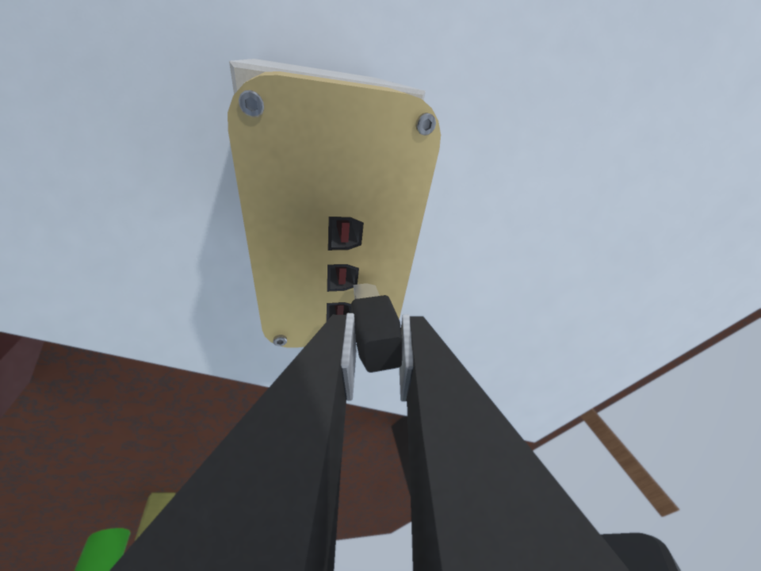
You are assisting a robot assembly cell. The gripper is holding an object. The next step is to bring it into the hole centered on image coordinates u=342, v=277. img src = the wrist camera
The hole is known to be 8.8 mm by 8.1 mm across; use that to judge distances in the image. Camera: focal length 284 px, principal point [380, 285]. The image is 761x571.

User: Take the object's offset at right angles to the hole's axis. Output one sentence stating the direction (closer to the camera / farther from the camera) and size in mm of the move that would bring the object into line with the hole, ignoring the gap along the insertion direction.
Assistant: Move it 6.1 mm closer to the camera.
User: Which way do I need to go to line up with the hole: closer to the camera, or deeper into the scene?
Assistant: Closer to the camera.
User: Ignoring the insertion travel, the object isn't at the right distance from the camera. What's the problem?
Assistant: It's too far from the camera.
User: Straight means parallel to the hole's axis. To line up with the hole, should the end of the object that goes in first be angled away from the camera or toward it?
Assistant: toward
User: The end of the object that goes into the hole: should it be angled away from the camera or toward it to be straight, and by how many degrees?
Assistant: Toward the camera, 11°
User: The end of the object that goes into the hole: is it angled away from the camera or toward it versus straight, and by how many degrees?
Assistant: Away from the camera, 11°
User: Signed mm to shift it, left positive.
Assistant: 5.6 mm
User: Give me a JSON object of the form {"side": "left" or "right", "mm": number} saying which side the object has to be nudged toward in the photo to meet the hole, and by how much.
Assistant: {"side": "left", "mm": 5.6}
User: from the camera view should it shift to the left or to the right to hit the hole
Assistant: to the left
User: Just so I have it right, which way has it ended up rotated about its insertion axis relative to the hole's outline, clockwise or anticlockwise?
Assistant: Anticlockwise
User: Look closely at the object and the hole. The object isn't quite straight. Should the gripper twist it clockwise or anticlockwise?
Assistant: clockwise
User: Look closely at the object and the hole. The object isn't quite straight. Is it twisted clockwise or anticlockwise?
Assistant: anticlockwise
